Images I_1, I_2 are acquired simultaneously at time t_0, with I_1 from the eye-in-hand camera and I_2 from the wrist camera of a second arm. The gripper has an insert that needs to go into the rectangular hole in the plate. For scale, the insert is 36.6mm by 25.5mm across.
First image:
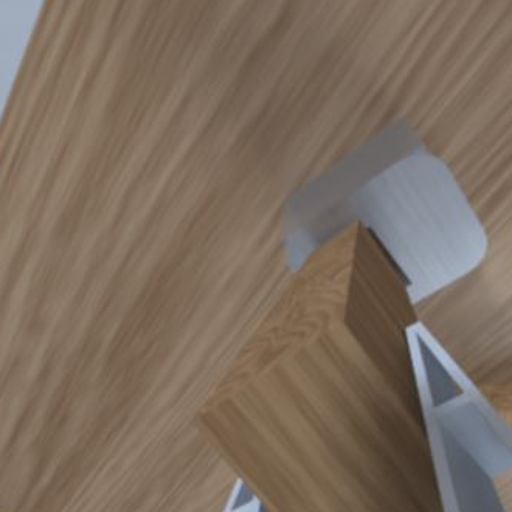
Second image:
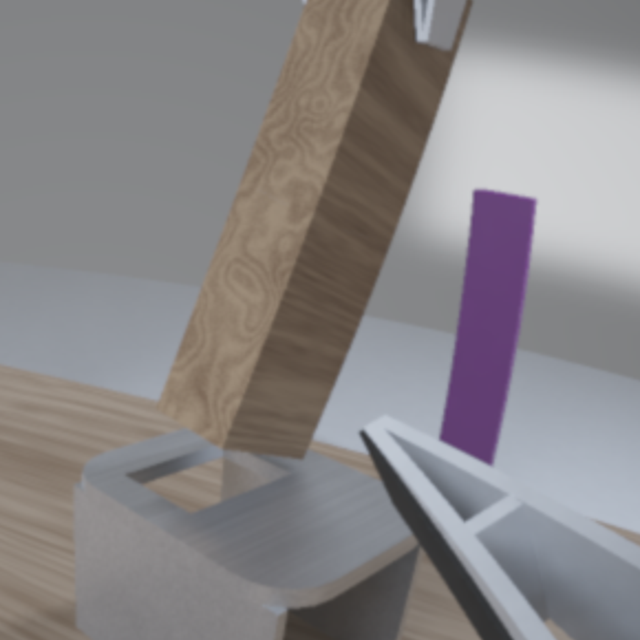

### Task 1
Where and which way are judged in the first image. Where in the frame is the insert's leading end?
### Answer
x=358, y=269
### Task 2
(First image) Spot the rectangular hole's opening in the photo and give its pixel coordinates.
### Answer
x=368, y=271
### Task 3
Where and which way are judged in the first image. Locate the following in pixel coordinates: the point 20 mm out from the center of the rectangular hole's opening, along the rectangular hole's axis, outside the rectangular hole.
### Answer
x=373, y=295
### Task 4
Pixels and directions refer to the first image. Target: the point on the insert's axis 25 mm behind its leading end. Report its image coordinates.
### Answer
x=357, y=282
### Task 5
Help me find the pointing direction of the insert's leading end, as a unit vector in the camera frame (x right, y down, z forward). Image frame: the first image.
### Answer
[0.02, -0.25, 0.97]
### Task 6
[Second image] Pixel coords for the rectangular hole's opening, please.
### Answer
x=209, y=474
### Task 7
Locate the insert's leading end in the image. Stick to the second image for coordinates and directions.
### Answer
x=231, y=434
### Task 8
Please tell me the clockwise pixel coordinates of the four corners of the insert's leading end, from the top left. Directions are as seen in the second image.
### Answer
x=155, y=408, x=240, y=423, x=303, y=460, x=221, y=449
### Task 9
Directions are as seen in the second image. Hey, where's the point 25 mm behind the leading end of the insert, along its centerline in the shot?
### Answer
x=266, y=349
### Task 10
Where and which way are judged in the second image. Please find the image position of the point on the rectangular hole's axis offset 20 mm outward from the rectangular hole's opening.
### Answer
x=213, y=404
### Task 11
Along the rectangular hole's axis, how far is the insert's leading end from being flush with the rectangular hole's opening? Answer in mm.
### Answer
9.1 mm
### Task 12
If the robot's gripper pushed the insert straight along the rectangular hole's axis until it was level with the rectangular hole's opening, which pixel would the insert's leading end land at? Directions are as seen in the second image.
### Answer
x=229, y=465
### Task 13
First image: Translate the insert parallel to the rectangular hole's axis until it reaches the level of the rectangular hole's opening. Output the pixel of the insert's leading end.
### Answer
x=356, y=259
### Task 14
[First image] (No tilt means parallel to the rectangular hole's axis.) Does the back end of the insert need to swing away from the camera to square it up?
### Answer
Yes
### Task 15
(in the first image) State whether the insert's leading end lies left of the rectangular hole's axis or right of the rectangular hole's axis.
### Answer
left
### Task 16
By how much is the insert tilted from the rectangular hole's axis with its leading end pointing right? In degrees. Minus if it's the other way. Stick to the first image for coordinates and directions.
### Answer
+3
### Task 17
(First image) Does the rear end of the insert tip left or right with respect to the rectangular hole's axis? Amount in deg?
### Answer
3° left
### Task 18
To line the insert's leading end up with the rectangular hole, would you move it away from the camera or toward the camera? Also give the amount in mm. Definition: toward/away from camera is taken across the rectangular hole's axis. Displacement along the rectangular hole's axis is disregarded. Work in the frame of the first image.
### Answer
7.4 mm away
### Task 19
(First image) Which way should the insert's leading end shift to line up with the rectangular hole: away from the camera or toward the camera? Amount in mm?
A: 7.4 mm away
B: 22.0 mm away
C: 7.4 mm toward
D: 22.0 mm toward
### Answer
A
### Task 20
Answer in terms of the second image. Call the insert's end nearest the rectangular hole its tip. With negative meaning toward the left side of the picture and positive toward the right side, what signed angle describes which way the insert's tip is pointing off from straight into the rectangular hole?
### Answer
-18°
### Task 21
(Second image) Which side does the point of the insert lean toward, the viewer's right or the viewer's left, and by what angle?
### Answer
The viewer's left, 18°
